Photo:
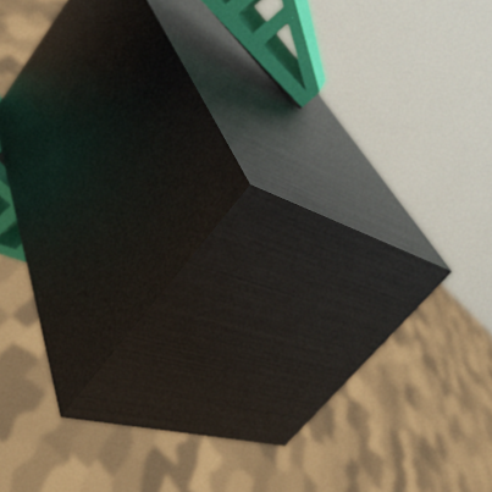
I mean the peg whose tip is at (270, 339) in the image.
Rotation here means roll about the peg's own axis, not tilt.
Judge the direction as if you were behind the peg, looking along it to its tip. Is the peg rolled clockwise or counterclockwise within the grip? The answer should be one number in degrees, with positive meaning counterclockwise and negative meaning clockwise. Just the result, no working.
-7
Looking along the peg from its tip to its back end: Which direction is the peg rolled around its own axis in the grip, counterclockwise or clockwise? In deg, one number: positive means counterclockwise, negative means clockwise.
7
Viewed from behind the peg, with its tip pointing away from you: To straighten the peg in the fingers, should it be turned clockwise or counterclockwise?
counterclockwise
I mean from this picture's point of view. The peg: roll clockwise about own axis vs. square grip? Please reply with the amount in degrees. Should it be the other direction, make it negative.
-7
